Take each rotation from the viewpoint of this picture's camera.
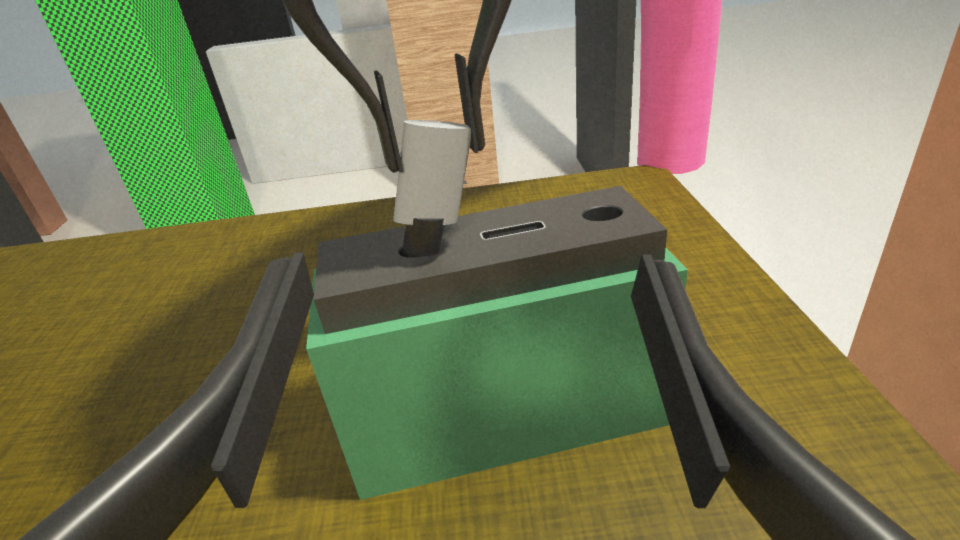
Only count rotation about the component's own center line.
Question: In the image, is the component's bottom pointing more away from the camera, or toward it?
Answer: Away
